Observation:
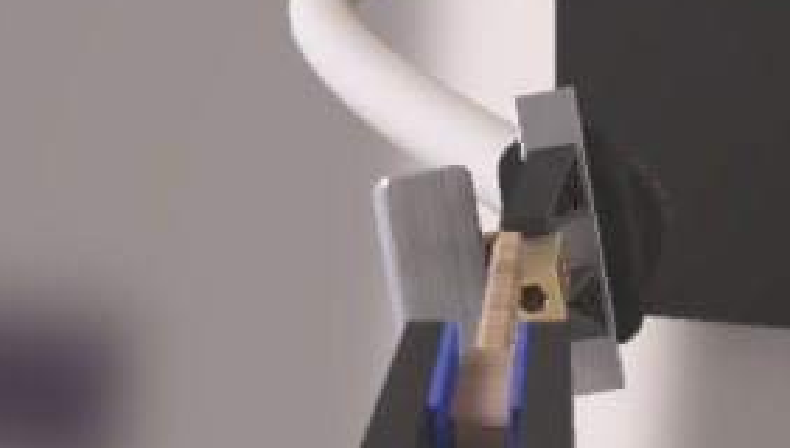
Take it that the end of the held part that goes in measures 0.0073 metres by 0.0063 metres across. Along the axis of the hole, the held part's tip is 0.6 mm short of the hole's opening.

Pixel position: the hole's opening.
(531, 299)
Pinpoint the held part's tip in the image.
(510, 245)
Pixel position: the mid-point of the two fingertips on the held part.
(489, 371)
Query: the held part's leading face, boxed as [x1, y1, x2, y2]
[495, 231, 525, 258]
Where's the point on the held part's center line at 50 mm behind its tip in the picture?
(493, 356)
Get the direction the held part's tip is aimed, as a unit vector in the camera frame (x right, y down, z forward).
[0.00, -0.44, 0.90]
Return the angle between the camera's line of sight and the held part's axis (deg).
25°
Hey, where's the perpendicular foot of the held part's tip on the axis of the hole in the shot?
(531, 300)
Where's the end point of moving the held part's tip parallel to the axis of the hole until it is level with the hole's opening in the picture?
(510, 244)
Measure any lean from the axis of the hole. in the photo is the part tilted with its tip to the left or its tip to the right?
left
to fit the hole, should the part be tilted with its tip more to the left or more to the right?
right
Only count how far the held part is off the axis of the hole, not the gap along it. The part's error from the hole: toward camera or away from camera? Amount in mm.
Toward camera, 11.6 mm.
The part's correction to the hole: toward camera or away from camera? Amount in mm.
Away from camera, 11.6 mm.
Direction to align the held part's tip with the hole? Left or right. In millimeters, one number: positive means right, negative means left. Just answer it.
7.6
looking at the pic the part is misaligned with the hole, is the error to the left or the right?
to the left
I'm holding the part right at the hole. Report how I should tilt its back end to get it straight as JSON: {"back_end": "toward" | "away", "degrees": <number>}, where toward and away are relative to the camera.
{"back_end": "toward", "degrees": 7}
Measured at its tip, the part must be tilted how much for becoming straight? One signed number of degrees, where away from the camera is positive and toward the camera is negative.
+7°
